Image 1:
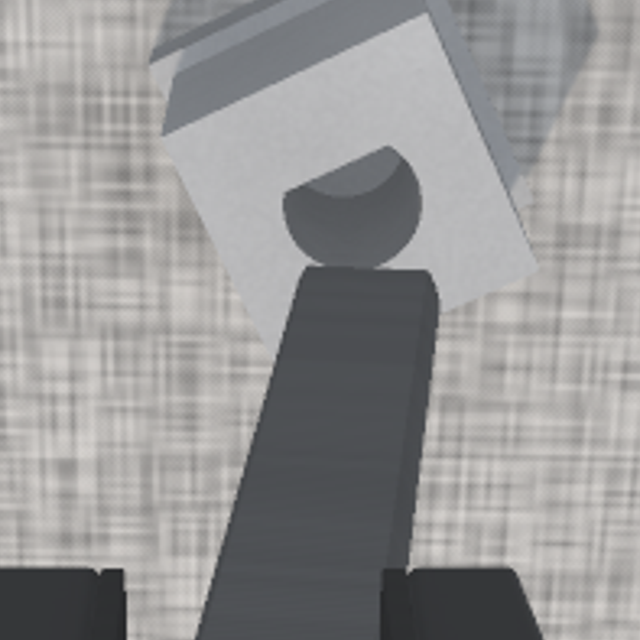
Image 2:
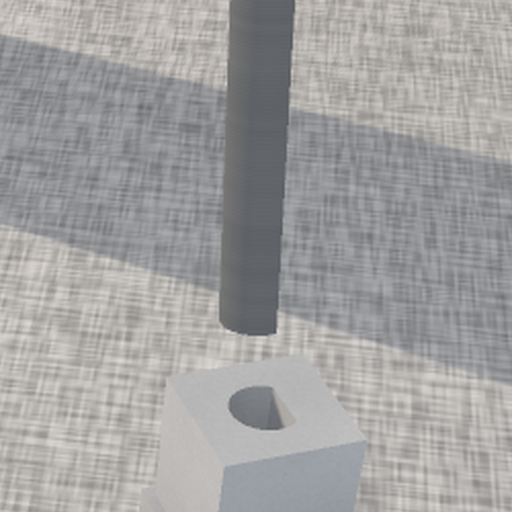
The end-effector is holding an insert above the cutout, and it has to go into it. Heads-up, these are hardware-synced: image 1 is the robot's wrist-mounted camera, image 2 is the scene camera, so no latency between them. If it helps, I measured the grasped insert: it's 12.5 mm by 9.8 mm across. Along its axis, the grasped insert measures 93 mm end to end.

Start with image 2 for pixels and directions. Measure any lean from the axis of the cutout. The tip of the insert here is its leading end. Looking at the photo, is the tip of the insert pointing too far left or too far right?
It's pointing too far right.
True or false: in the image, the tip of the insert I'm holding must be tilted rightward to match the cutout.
False
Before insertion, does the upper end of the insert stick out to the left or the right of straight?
left
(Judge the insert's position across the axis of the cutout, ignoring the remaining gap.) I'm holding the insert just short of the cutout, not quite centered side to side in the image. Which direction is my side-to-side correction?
Rightward.
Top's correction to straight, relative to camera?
6.6° toward the camera.
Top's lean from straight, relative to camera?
6.6° away from the camera.
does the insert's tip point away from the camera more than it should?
no
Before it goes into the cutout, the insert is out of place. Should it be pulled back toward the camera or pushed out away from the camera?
Pushed out
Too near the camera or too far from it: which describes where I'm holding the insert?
Too near the camera.
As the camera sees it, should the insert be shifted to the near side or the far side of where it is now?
the far side
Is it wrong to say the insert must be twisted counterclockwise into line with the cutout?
No
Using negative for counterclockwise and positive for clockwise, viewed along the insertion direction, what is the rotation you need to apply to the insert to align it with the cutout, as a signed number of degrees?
-25.5°
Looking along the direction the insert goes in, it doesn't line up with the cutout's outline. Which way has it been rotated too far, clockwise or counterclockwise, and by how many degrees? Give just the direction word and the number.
clockwise 25.5
